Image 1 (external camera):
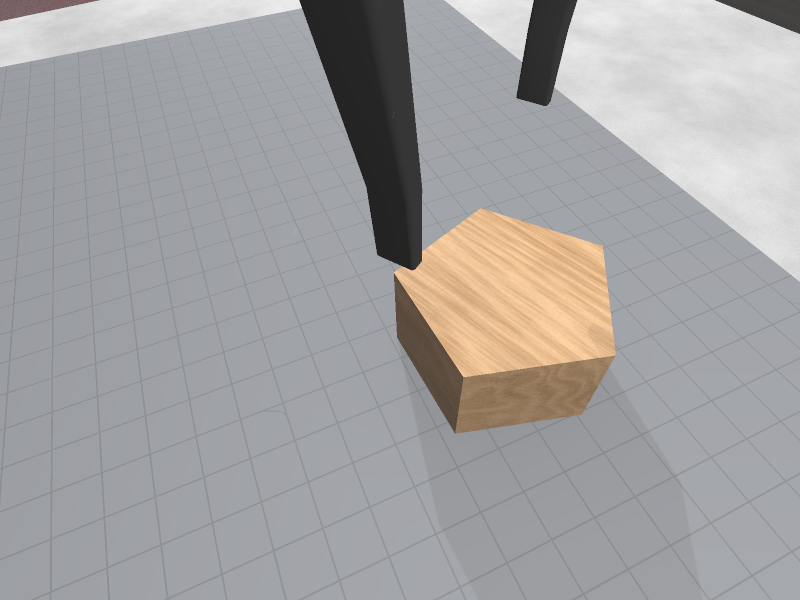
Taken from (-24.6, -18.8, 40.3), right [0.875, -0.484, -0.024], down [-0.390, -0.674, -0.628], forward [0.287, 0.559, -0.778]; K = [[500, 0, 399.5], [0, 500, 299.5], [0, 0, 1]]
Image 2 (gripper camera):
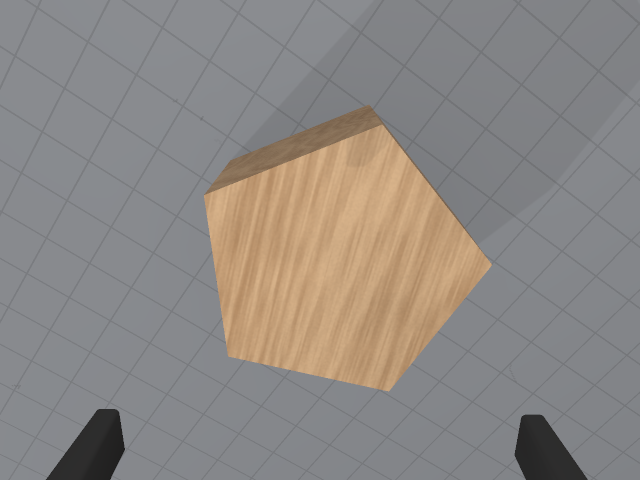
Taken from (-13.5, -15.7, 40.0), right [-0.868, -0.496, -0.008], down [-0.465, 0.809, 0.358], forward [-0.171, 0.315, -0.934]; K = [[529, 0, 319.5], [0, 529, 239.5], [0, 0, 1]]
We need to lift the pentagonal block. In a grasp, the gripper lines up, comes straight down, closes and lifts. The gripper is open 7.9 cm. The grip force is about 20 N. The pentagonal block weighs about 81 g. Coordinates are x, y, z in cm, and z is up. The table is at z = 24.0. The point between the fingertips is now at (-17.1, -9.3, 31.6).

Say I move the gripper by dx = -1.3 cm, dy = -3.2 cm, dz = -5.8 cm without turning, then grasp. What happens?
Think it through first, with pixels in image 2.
Open fingertips: (278, 233) and (552, 236)
Their height above the table: 1.7 cm
Way in: a finger hits the pentagonal block at (269, 280).
Answer: A finger hits the pentagonal block on the way in.
